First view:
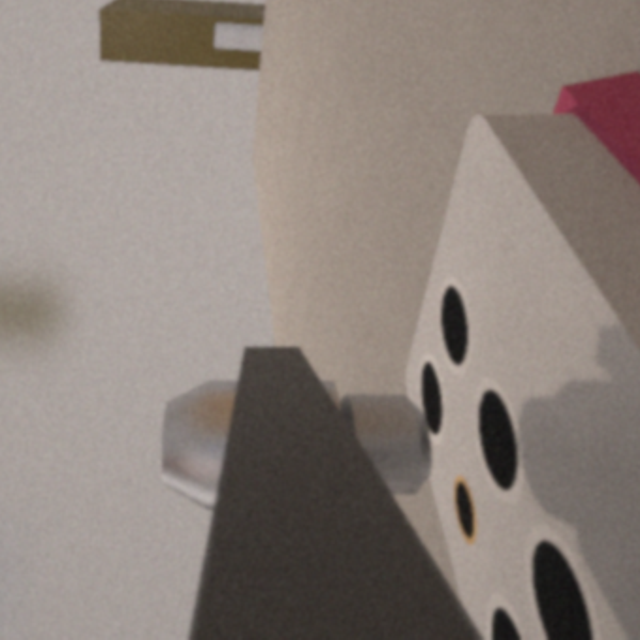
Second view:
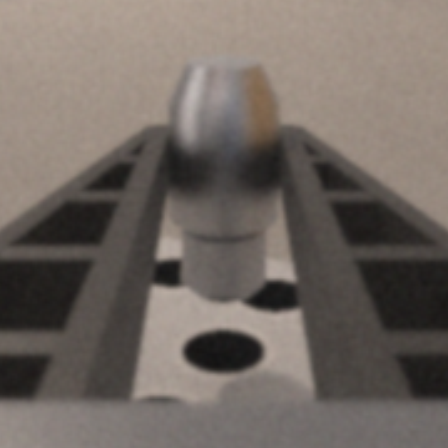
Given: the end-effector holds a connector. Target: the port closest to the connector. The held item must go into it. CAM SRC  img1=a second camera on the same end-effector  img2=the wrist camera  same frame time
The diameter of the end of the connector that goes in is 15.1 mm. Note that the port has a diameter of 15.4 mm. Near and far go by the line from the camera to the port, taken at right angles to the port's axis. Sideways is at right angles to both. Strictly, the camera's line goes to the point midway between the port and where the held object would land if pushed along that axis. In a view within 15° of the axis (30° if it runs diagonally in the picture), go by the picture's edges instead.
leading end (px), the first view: (421, 443)
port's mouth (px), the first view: (496, 438)
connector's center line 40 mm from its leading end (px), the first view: (175, 442)
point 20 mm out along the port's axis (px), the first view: (373, 438)
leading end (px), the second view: (223, 288)
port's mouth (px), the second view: (223, 350)
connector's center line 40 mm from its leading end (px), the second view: (224, 69)
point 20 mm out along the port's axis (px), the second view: (223, 246)
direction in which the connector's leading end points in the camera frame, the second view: [0.00, 0.99, 0.14]
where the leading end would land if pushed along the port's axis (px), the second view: (223, 354)
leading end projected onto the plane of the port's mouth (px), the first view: (500, 443)
